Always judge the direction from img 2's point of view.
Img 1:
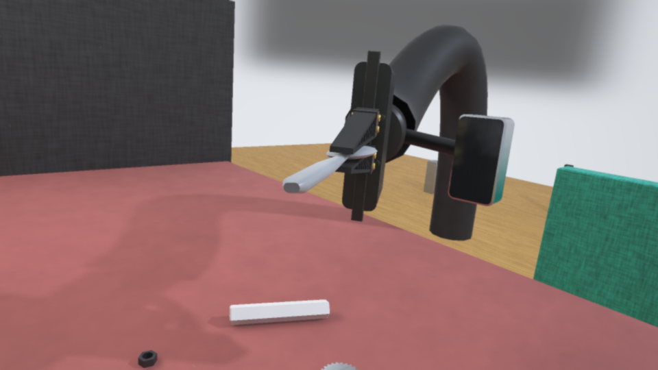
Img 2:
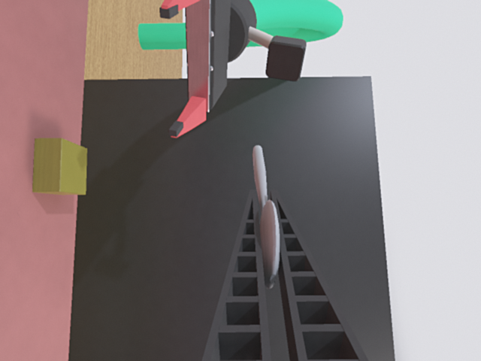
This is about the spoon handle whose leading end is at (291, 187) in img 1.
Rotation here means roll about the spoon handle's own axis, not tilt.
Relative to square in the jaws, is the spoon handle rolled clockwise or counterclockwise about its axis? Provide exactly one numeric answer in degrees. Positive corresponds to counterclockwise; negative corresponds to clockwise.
-7
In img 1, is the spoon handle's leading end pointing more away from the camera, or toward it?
toward
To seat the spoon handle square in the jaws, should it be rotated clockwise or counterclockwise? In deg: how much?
counterclockwise, 7 degrees
